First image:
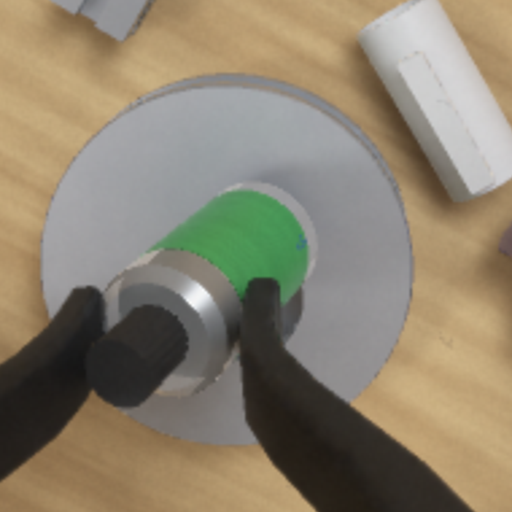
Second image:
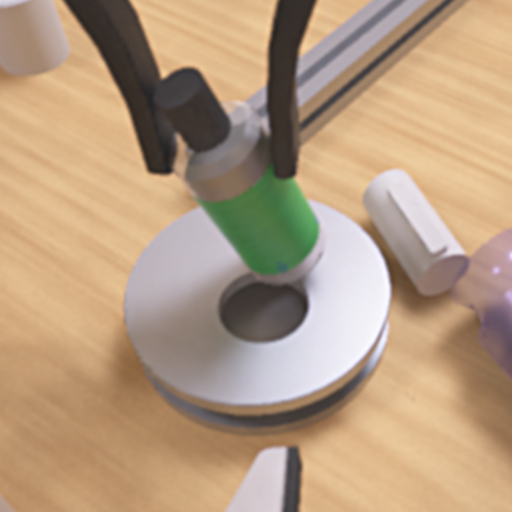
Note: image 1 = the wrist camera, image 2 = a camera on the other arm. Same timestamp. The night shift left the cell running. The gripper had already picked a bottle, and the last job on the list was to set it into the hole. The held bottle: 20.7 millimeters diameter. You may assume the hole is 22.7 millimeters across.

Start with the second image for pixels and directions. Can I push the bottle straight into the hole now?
Not yet. Tilt the bottle's back end 19 deg right, pivoting on its leading end. Move the bottle 0.8 cm left and 1.1 cm to the near side. Then slide it straight in.

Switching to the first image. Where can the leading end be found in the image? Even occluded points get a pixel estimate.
[263, 236]

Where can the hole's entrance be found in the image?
[239, 300]

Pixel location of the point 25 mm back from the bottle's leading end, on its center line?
[203, 292]

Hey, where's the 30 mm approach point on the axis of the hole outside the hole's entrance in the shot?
[223, 359]

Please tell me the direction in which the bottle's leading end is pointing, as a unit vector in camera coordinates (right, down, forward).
[0.27, -0.42, 0.86]

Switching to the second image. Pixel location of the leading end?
[289, 253]

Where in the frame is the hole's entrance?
[263, 305]

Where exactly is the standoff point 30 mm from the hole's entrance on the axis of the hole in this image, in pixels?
[249, 219]

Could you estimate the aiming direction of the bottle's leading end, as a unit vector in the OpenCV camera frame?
[0.33, 0.43, 0.84]

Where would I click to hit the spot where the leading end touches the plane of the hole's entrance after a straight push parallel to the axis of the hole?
[291, 266]

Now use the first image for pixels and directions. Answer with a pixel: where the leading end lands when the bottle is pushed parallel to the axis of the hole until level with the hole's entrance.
[265, 229]

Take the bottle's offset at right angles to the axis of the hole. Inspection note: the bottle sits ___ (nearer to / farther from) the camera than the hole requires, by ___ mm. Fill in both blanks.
Nearer to, 14 mm
